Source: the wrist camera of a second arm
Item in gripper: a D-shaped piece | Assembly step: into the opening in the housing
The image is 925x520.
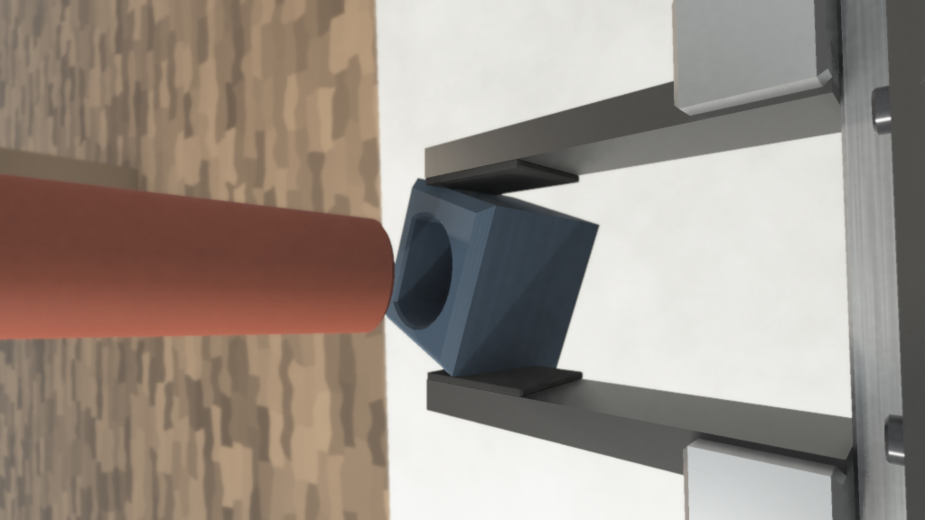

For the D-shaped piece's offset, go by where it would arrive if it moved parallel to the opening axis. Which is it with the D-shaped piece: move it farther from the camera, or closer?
Move it closer to the camera, 2.7 mm.
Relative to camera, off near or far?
Far
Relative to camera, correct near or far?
Near
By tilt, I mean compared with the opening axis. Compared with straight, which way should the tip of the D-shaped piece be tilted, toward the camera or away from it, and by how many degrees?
Away from the camera, 2°
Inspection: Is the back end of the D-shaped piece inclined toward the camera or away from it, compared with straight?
The back end is inclined 2° away from the camera.
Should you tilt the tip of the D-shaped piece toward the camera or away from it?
away
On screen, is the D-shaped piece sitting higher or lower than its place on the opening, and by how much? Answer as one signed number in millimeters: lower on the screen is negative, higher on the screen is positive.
-1.9 mm
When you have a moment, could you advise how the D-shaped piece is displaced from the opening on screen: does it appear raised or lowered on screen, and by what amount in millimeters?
Lowered, 1.9 mm
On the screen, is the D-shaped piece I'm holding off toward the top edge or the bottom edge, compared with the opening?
bottom
